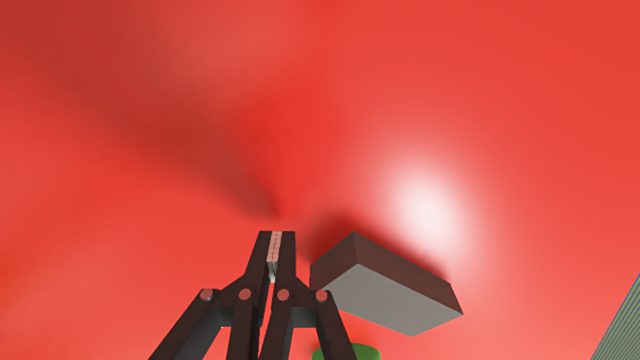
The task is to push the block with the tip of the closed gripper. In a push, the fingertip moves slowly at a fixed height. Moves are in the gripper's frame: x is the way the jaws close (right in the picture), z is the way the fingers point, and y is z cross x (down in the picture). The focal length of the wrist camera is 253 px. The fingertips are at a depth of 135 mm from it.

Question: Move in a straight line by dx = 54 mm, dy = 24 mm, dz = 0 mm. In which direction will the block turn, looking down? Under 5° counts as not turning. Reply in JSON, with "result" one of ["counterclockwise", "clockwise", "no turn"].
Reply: {"result": "clockwise"}

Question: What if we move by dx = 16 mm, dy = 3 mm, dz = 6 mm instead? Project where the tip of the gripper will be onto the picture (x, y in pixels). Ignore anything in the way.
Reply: [308, 238]

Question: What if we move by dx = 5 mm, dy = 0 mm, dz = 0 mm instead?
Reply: [287, 242]

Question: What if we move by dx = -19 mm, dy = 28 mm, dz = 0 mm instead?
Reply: [250, 271]

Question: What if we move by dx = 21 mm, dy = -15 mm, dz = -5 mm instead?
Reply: [319, 231]
